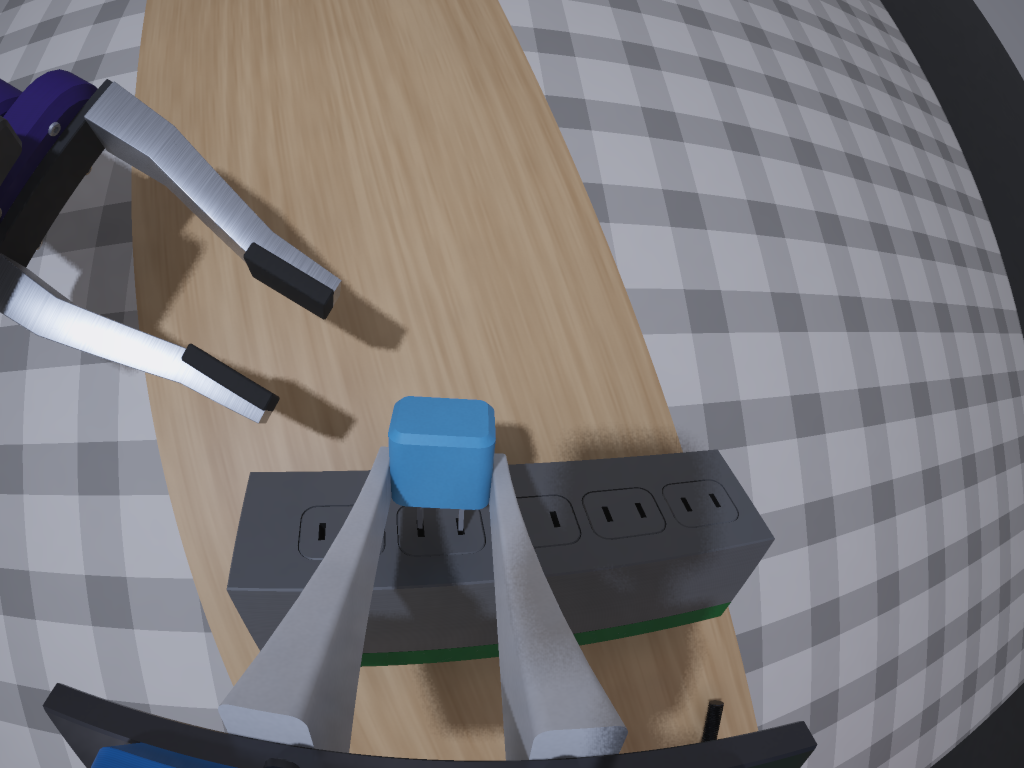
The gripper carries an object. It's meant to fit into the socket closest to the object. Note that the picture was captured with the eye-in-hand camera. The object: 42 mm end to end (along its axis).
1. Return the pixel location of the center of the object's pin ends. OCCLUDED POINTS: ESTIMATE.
(440, 522)

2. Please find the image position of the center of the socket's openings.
(440, 527)

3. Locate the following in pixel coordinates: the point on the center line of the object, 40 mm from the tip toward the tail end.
(443, 420)

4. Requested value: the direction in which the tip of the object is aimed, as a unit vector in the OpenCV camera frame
[-0.11, 0.85, 0.52]

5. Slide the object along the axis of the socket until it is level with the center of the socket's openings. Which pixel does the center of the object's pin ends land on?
(440, 527)

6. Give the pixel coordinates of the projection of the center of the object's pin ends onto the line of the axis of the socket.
(440, 522)

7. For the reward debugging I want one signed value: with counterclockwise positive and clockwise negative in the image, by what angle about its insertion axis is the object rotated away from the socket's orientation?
-8°

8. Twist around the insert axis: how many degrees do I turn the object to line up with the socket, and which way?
8°, counterclockwise

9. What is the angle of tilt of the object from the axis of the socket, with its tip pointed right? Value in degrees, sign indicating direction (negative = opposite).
0

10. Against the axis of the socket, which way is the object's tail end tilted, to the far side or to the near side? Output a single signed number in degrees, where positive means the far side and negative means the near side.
3

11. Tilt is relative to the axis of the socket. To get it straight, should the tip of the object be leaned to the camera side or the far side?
Lean it 3° to the far side.
